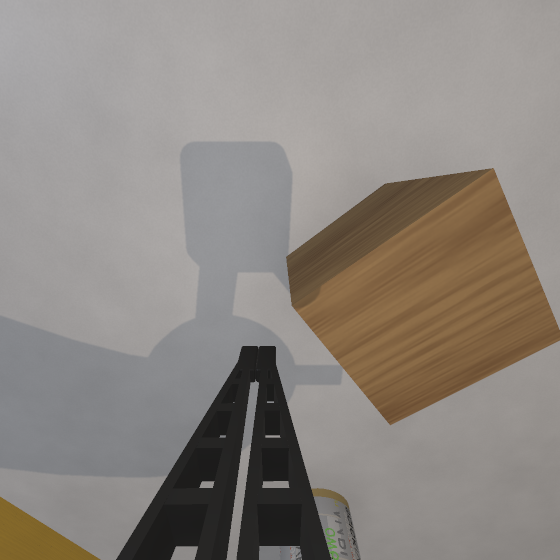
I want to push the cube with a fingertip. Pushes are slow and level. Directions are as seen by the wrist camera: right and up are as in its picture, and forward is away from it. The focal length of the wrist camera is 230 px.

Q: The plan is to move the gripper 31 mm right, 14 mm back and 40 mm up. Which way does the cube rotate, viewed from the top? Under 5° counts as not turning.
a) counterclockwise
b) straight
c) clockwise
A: c

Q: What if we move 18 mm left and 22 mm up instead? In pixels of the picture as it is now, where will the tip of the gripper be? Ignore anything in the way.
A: [221, 305]
